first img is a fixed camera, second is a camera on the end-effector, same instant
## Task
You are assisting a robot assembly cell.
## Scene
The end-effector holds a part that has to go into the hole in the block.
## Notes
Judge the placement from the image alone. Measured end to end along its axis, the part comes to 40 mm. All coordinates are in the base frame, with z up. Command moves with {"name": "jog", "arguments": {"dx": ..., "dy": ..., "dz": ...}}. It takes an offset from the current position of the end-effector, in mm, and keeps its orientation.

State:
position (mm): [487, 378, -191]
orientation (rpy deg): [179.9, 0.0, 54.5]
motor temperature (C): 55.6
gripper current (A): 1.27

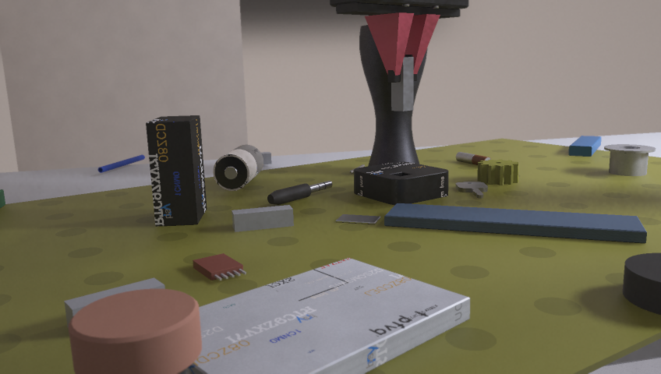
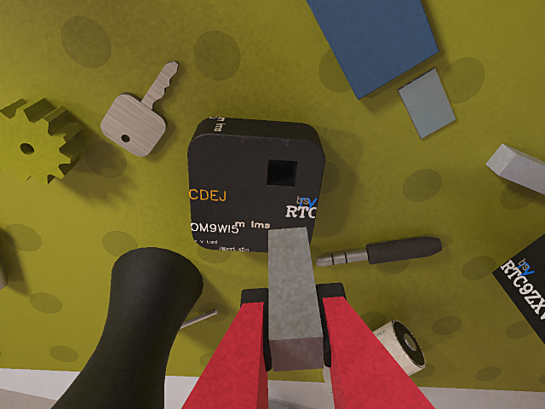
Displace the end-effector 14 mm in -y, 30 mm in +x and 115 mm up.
{"name": "jog", "arguments": {"dx": 30, "dy": -14, "dz": 115}}
